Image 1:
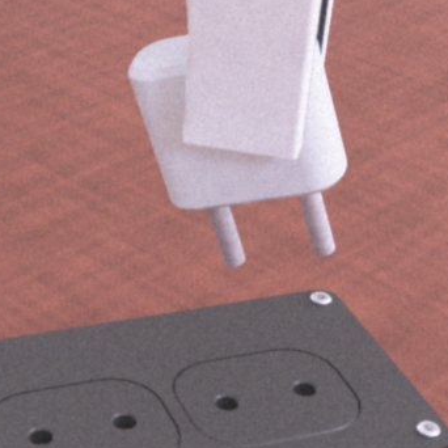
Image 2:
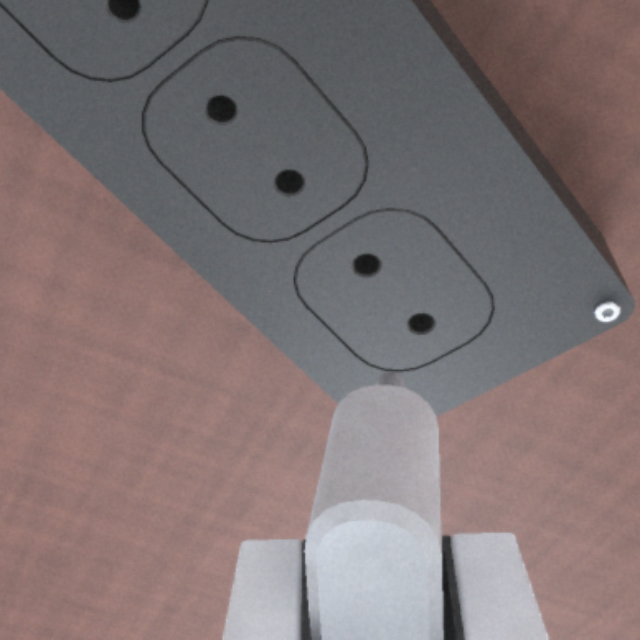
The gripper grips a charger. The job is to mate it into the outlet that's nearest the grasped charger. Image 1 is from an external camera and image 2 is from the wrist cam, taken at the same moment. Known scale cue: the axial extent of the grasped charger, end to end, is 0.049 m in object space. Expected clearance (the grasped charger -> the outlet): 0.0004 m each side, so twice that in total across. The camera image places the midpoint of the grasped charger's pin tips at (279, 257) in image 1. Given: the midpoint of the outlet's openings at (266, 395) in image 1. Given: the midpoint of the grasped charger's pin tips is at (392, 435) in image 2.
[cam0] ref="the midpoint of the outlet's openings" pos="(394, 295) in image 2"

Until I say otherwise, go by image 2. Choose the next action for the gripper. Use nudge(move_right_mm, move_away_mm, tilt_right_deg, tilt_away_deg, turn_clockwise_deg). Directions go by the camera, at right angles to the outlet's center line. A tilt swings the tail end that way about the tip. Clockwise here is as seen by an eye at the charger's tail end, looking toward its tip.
nudge(3.1, 1.0, 5, 20, -34)
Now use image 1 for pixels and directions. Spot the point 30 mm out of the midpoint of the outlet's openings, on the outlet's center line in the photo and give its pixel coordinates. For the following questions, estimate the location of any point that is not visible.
(281, 282)
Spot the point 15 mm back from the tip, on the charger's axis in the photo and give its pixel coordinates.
(262, 196)
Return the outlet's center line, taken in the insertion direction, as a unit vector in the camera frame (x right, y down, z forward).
[-0.04, 0.80, 0.60]
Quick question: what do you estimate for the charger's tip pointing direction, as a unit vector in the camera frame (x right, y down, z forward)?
[0.31, 0.75, 0.58]
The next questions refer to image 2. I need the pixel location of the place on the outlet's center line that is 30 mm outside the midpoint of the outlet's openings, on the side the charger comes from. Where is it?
(407, 404)
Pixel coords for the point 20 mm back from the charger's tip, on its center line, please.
(387, 503)
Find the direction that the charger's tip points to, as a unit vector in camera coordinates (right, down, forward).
[0.17, -0.27, 0.95]
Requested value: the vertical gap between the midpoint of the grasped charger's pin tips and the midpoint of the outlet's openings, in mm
38
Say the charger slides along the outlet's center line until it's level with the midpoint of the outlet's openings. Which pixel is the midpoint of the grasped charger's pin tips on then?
(379, 293)
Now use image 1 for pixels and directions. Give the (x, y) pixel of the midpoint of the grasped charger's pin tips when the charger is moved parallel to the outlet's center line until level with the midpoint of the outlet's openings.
(260, 402)
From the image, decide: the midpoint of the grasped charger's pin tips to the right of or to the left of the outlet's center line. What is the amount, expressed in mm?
1 mm left
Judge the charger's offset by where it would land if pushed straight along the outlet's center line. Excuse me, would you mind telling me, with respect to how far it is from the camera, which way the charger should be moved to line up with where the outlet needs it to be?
Farther from the camera
